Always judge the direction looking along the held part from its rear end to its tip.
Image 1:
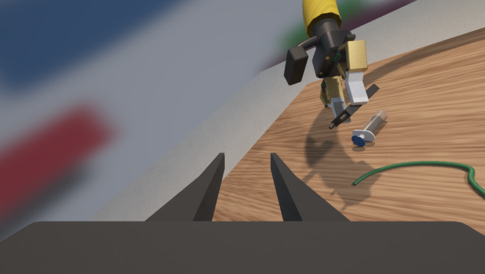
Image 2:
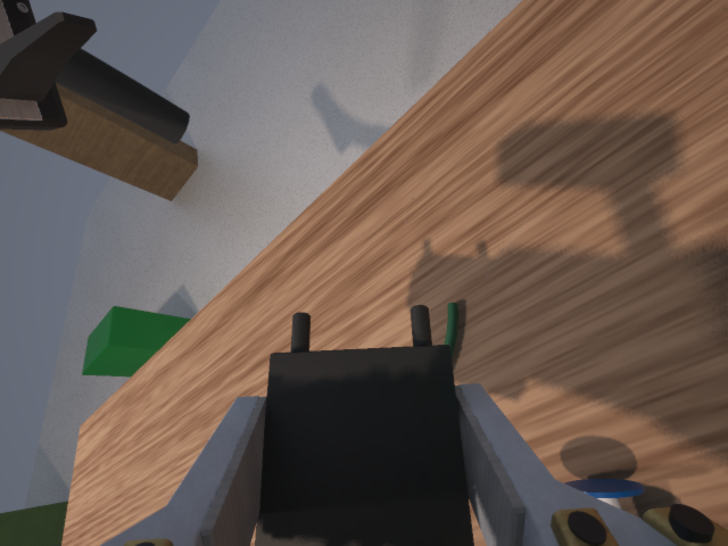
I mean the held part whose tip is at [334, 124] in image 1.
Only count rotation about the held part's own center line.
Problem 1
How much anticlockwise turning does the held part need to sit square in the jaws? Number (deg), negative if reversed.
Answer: -8
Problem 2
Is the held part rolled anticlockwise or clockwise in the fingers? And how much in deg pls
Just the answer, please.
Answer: Anticlockwise, 8°
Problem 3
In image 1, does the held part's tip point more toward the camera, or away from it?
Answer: Toward
